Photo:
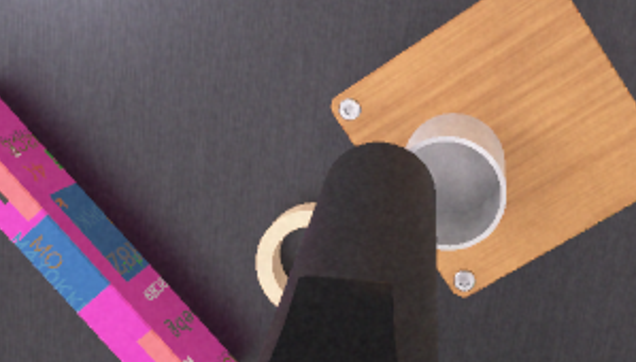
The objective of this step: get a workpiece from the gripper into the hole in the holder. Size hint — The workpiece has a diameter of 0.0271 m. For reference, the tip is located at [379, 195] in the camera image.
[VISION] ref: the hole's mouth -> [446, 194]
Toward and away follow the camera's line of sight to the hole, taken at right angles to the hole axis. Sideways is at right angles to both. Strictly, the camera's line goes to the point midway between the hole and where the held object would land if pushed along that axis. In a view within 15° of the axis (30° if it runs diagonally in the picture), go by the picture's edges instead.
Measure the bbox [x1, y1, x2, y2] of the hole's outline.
[393, 141, 500, 245]
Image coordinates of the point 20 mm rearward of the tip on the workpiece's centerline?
[372, 232]
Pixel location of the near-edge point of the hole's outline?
[466, 145]
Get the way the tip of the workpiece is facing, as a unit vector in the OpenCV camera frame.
[0.04, -0.31, 0.95]
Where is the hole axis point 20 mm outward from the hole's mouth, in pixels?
[441, 218]
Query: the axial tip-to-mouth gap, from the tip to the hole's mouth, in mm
11.9
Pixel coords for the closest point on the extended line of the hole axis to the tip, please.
[443, 208]
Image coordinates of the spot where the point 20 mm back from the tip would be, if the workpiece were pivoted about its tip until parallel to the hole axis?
[364, 221]
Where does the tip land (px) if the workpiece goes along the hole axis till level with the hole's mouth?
[386, 182]
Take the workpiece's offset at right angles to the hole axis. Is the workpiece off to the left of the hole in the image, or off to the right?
It's off to the left.
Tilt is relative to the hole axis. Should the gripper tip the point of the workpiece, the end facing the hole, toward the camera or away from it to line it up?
Away from it
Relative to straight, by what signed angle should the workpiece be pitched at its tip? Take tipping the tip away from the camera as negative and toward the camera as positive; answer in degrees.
-5°
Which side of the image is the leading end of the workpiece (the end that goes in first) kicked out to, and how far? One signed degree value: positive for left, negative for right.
7°
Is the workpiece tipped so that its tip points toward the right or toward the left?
Its tip points toward the left.
